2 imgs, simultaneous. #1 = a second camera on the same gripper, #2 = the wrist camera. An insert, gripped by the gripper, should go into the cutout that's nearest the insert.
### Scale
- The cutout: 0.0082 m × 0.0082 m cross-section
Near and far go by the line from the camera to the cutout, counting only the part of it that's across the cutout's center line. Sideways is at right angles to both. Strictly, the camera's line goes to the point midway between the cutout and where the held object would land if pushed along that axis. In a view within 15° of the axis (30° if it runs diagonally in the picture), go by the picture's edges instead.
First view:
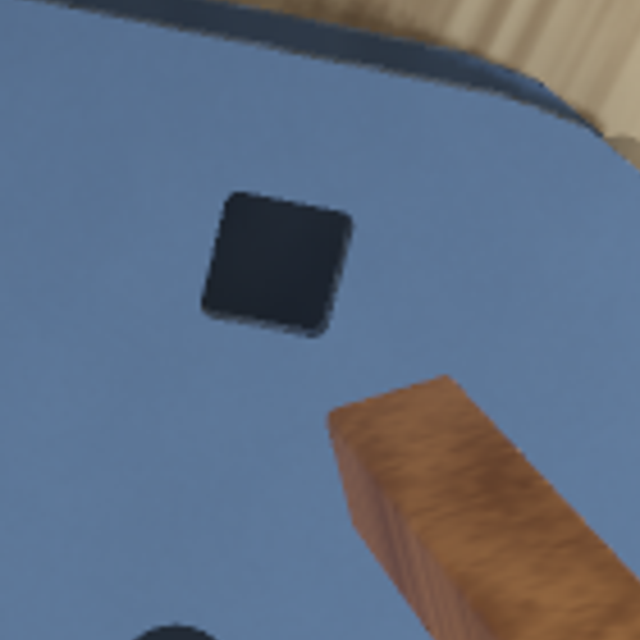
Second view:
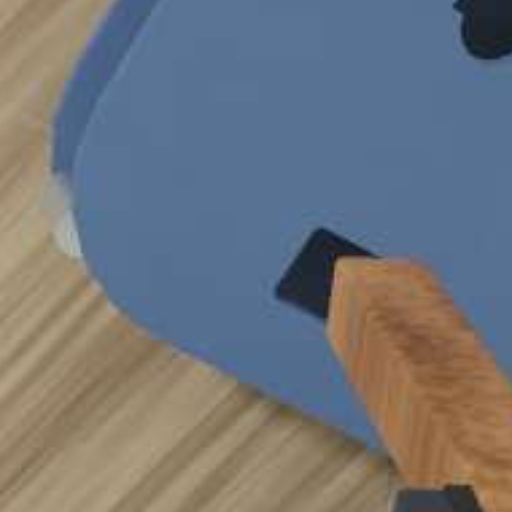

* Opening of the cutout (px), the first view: (276, 265)
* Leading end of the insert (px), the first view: (403, 454)
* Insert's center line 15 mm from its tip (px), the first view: (470, 536)
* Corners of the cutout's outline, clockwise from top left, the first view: (228, 188), (357, 214), (325, 340), (197, 315)
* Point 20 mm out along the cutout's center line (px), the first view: (324, 357)
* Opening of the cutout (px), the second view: (328, 278)
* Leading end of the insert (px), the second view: (375, 299)
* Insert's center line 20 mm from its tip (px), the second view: (436, 396)
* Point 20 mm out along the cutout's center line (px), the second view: (392, 359)
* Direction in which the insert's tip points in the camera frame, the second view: [0.04, -0.43, 0.90]
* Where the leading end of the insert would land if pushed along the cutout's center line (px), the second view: (307, 217)
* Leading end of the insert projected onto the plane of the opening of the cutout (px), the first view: (344, 346)
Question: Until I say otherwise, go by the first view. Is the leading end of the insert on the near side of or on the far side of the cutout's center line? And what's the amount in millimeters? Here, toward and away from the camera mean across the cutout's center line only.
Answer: Far side, 6.8 mm
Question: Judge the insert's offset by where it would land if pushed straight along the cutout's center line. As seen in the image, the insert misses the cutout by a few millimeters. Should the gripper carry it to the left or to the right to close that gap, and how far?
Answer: To the left, 1.3 mm
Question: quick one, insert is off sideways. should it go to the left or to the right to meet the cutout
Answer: to the left
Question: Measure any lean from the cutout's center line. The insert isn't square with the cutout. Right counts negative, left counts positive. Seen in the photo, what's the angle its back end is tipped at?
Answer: -4°
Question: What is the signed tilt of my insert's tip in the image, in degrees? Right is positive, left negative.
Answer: -4°
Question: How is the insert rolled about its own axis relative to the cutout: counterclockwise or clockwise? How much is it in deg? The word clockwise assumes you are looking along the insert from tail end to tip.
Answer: Counterclockwise, 28°
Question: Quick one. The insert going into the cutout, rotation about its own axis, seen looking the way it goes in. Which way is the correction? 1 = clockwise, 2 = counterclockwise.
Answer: 1
